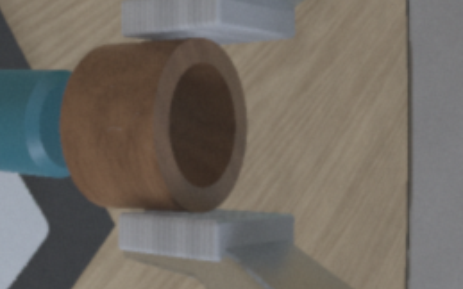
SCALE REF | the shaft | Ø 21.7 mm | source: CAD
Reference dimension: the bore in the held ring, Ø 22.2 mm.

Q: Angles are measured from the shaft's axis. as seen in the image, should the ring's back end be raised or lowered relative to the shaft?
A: it should be lowered.
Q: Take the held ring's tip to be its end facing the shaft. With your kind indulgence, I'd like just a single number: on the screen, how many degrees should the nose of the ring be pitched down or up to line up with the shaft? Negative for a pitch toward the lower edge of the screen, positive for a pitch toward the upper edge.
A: +3°
